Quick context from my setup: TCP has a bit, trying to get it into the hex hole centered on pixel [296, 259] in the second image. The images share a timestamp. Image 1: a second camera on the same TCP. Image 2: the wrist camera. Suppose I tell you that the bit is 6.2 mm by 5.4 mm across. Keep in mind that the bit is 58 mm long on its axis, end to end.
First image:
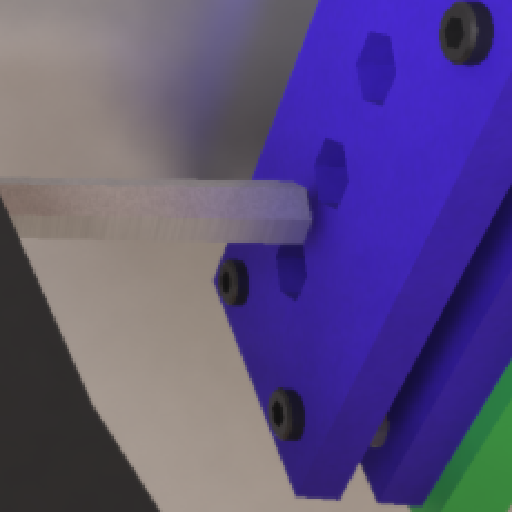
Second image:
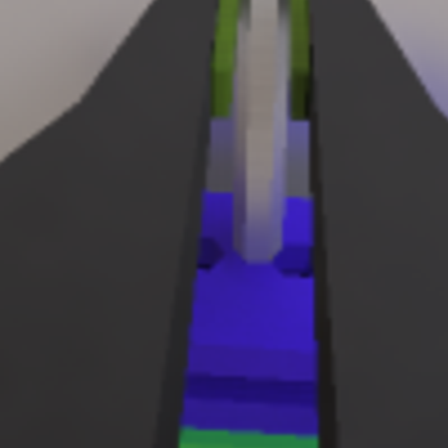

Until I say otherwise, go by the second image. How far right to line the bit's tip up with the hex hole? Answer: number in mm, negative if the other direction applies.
5.0
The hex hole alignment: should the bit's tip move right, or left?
right
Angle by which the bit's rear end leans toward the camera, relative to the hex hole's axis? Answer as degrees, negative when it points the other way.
0
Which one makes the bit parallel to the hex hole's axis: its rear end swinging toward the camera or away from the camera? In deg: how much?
0°
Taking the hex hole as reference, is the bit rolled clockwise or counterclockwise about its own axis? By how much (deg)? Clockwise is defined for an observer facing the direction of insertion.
0°
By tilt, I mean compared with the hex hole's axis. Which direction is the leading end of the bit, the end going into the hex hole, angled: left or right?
right
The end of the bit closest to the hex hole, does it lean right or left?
It leans right.
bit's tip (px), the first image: (301, 212)
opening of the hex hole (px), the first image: (331, 173)
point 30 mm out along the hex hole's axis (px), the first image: (1, 156)
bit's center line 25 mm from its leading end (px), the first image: (31, 207)
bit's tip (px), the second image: (257, 249)
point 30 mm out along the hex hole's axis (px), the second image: (317, 43)
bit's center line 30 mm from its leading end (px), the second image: (263, 31)
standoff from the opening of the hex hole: 1.2 mm
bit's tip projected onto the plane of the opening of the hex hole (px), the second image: (256, 257)
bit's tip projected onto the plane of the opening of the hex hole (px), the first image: (314, 212)
